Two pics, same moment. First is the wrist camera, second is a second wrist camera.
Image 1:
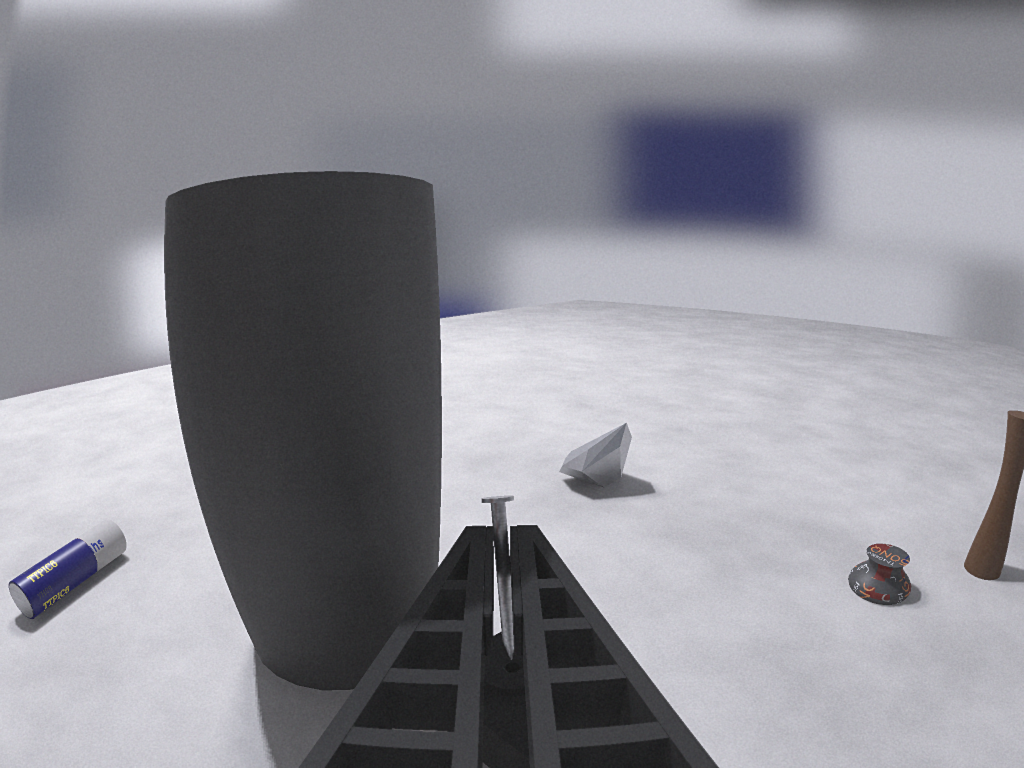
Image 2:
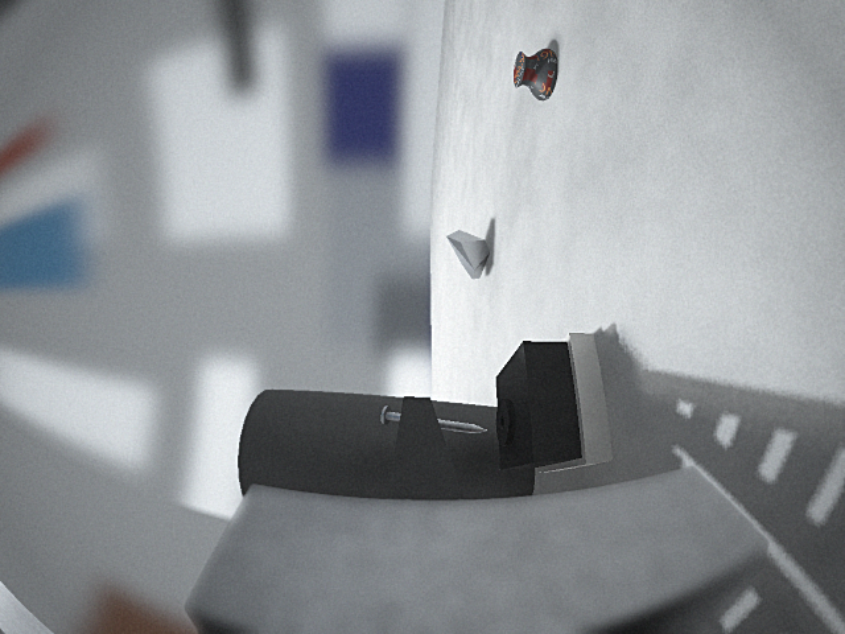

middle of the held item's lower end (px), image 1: (511, 659)
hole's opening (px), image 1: (512, 665)
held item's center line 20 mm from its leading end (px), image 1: (504, 581)
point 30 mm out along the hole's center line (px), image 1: (511, 570)
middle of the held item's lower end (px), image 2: (487, 430)
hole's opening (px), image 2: (501, 422)
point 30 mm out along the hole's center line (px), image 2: (422, 422)
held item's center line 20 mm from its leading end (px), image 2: (434, 423)
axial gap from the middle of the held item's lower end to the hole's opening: 6.7 mm
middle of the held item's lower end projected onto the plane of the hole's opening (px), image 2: (504, 430)
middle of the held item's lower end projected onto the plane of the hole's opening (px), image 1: (511, 678)
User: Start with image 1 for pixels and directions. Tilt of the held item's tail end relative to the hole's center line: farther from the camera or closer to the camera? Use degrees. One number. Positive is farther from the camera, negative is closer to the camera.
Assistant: +21
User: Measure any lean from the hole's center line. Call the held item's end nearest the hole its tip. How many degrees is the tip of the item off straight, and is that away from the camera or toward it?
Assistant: 21°, toward the camera
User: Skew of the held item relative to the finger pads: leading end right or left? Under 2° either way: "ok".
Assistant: right
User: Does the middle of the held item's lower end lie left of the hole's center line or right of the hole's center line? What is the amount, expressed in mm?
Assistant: 0.3 mm left
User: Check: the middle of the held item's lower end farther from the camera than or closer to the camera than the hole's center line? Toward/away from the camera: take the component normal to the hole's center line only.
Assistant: closer
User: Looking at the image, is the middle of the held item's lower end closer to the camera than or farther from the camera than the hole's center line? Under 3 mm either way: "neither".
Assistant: closer
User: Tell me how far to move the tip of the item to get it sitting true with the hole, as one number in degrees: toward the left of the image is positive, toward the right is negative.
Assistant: 4°
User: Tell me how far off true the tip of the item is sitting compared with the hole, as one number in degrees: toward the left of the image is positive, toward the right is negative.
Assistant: -4°
